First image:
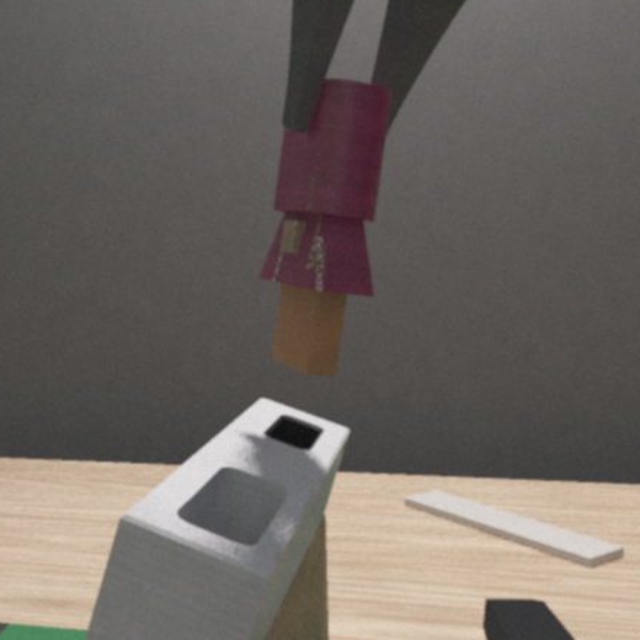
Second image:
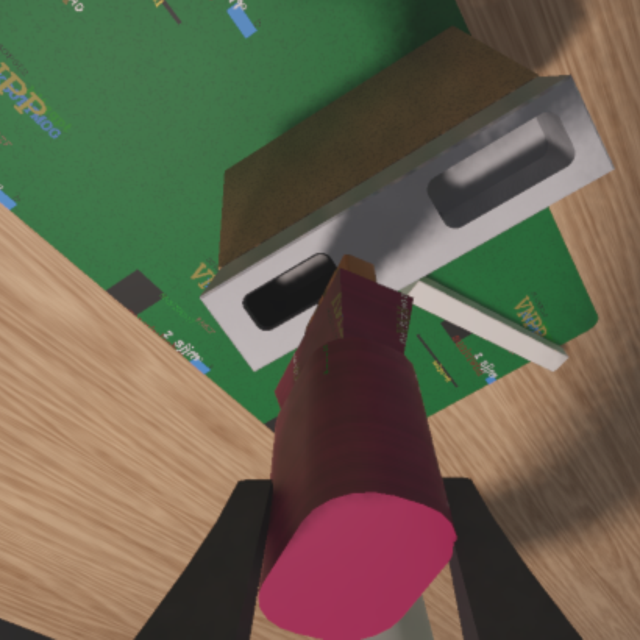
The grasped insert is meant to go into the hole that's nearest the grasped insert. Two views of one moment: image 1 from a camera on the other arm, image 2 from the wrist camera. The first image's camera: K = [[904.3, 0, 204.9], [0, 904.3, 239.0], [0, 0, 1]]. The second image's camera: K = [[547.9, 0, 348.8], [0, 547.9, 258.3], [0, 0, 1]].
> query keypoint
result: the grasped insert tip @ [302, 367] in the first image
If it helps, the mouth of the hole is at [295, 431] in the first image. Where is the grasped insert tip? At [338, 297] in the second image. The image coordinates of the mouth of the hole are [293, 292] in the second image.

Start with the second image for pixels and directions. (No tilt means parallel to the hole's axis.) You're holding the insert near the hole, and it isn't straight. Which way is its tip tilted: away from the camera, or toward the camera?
toward
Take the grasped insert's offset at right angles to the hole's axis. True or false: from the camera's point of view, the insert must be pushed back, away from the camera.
True
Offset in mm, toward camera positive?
10.1 mm
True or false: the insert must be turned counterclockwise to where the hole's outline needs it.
False
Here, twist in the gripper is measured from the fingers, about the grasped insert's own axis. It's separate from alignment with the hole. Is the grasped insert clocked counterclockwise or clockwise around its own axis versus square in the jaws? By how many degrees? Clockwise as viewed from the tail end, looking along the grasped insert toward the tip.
26.5° clockwise
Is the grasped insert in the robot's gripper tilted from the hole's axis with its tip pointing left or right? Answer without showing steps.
Left
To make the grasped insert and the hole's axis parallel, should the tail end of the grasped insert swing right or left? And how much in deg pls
4.5° left
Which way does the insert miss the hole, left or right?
right
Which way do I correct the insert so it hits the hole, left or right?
left
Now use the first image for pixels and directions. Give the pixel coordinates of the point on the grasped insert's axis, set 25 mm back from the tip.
[313, 282]
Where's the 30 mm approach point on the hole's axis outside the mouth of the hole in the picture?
[322, 340]
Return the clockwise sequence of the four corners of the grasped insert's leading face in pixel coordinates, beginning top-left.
[271, 358], [297, 360], [335, 377], [307, 374]
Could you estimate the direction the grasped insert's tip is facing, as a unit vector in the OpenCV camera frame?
[-0.13, 0.99, 0.00]
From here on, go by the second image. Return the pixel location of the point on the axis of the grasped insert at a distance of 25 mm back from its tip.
[341, 349]
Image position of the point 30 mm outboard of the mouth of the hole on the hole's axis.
[282, 331]
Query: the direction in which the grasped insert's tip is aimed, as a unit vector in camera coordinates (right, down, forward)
[-0.05, -0.45, 0.89]
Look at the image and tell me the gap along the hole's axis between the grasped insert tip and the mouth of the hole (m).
0.0233
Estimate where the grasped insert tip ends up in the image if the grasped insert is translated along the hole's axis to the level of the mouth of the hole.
[339, 271]
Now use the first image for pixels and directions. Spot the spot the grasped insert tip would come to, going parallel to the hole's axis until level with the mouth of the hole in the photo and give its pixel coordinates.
[279, 441]
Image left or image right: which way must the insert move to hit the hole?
Image right
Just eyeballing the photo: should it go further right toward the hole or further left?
It should go further right.
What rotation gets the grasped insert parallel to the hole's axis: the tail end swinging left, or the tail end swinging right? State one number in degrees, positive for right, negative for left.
9.2
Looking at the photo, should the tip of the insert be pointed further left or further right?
It should be pointed further left.
